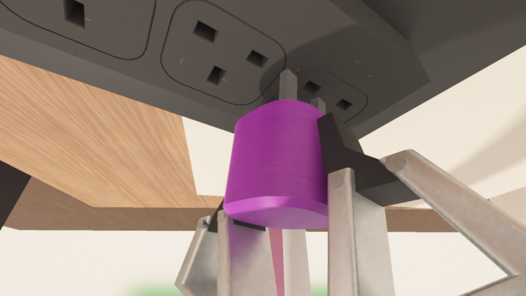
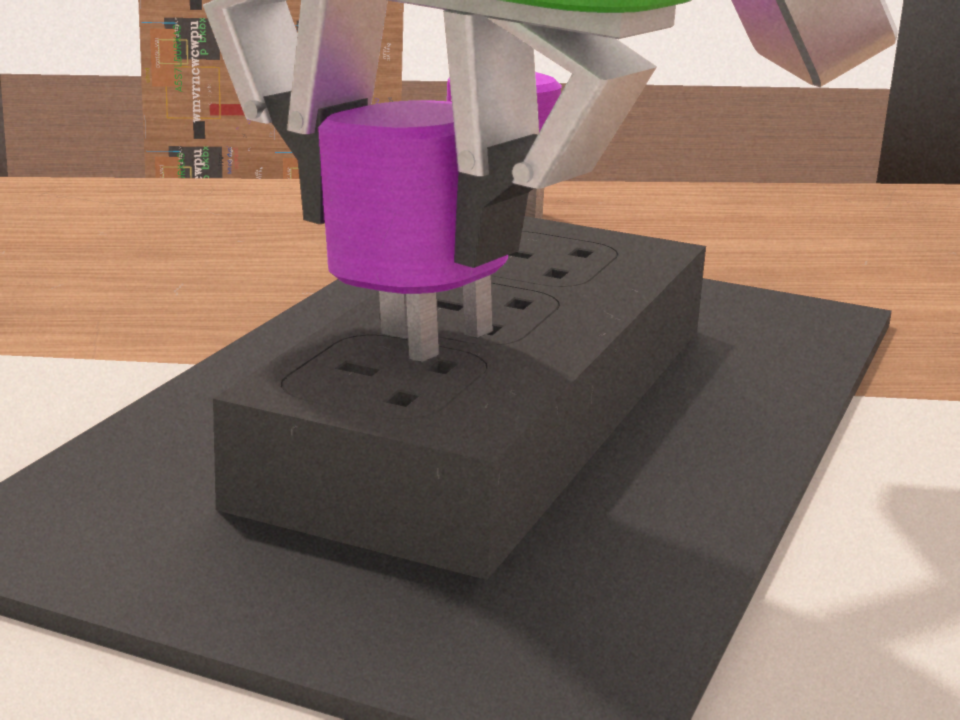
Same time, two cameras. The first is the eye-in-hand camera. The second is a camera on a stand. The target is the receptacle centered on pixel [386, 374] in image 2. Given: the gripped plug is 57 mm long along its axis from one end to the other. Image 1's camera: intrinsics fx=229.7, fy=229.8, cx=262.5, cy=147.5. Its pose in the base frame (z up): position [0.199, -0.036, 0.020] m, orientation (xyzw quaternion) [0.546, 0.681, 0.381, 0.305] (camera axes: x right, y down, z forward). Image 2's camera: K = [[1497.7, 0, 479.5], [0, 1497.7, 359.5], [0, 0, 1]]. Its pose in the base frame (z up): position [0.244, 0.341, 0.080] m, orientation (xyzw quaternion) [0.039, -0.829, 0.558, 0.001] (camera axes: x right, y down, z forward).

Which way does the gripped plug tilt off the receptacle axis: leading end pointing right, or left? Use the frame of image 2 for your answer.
Right
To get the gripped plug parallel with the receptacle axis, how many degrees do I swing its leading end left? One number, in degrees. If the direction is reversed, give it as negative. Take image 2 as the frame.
4
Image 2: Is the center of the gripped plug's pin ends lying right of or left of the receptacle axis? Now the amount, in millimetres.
8 mm right
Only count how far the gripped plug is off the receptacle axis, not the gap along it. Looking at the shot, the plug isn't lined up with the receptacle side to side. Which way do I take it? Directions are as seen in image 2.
Left
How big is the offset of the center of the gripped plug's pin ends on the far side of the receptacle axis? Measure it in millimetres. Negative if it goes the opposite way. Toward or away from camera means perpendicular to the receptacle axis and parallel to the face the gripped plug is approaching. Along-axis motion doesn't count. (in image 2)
16
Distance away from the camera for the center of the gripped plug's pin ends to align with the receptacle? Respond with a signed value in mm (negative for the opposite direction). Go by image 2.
-16
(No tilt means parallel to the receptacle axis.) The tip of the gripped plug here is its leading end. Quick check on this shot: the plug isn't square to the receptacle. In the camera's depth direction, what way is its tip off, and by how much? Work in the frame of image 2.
Toward the camera, 4°
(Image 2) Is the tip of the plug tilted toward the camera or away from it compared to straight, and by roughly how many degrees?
Toward the camera, 4°
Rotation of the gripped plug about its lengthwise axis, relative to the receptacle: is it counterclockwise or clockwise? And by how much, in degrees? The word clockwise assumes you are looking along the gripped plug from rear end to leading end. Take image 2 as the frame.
14° clockwise
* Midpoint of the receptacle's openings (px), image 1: (314, 107)
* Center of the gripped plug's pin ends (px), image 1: (287, 97)
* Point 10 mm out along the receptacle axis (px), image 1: (317, 123)
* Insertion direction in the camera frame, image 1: [0.00, -0.85, 0.52]
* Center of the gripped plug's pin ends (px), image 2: (421, 340)
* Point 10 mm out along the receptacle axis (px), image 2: (387, 335)
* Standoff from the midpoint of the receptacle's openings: 3 mm
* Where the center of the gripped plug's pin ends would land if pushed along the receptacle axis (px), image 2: (421, 349)
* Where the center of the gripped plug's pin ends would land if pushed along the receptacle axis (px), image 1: (287, 93)
